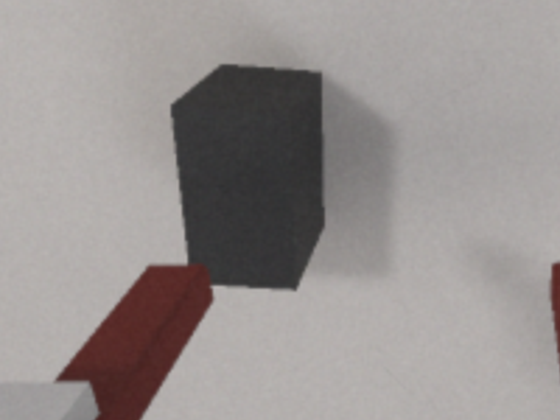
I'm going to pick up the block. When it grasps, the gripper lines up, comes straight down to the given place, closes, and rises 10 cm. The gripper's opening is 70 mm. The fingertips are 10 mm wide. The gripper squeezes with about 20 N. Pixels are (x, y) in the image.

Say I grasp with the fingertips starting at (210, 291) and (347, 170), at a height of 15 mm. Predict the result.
It slips out as the fingers close.
